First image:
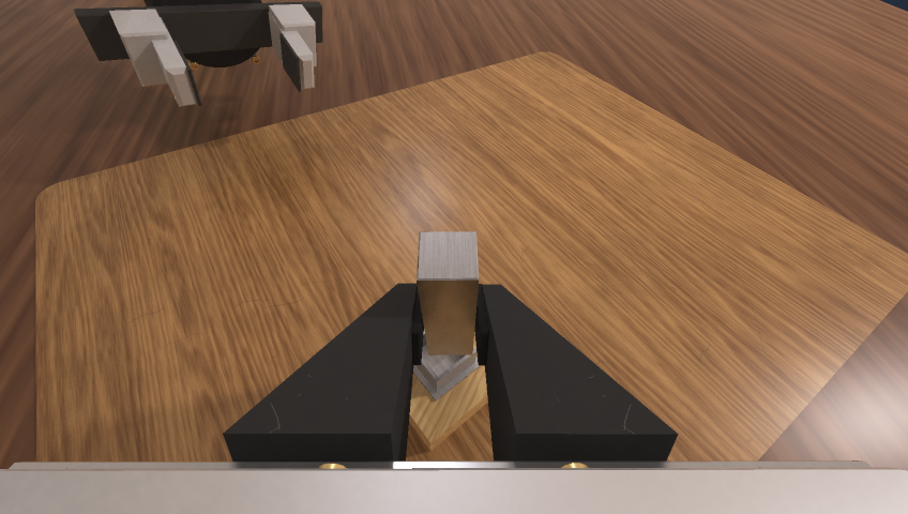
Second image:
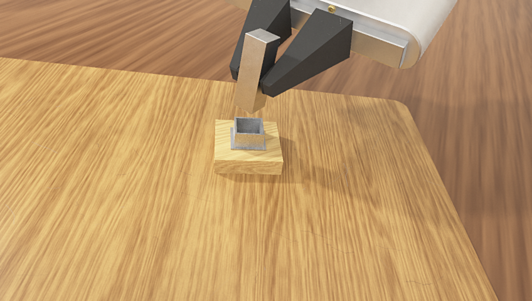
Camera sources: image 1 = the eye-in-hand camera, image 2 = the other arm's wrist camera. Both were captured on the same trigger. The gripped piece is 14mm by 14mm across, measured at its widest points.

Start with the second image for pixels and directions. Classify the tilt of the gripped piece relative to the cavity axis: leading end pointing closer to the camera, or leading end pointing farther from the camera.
Closer
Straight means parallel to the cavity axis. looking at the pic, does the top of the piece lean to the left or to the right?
right
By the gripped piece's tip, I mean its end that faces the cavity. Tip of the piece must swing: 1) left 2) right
2
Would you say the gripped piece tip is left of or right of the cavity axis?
Left
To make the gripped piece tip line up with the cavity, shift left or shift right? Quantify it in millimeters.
Right, 1 mm
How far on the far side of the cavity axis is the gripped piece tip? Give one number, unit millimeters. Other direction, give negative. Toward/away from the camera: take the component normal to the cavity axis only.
3
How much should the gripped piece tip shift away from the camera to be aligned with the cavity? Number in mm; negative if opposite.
-3
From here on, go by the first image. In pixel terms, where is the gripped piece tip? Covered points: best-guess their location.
[450, 335]
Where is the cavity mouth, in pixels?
[441, 346]
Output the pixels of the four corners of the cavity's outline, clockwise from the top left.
[410, 343], [444, 319], [472, 350], [437, 376]
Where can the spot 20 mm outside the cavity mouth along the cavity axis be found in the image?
[442, 317]
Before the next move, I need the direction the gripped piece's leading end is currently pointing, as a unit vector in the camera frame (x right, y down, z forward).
[0.01, 0.58, 0.82]
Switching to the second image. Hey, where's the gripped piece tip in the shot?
[249, 105]
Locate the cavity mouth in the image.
[249, 125]
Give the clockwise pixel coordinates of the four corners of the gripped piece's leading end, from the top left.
[233, 104], [246, 97], [264, 106], [251, 114]
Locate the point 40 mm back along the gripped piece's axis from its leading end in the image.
[261, 44]
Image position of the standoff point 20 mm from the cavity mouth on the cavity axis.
[251, 98]
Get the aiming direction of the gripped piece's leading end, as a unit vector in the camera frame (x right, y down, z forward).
[-0.20, 0.78, 0.59]
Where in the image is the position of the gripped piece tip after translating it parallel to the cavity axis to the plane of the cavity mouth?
[247, 122]
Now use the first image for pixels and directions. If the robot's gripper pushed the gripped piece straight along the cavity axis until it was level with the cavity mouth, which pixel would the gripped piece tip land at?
[449, 352]
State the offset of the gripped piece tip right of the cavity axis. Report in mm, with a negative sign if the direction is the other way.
3
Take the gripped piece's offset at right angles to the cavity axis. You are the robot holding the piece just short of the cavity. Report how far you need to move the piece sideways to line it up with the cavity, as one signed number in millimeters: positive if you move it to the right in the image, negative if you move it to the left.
-3 mm
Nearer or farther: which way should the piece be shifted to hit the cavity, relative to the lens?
Farther
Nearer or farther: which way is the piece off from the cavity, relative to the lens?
Nearer
